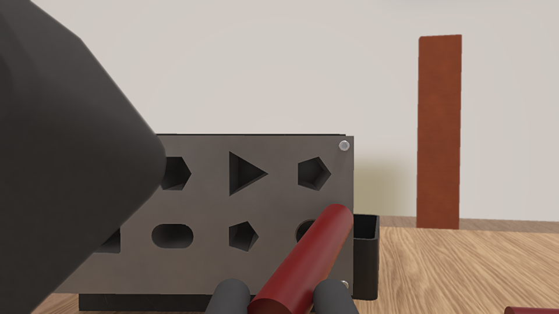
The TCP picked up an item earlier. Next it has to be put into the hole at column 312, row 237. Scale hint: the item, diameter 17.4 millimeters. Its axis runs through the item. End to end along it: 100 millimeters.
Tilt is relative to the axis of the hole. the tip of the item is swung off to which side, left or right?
right
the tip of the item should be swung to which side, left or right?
left
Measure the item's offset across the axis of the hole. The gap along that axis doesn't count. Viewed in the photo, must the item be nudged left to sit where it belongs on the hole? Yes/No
Yes
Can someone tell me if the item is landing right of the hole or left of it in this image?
It's landing right of it.
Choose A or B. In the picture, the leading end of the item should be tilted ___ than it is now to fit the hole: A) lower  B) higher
A
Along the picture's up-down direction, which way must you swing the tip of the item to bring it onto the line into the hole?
Downward
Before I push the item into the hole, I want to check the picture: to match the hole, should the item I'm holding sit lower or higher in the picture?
lower
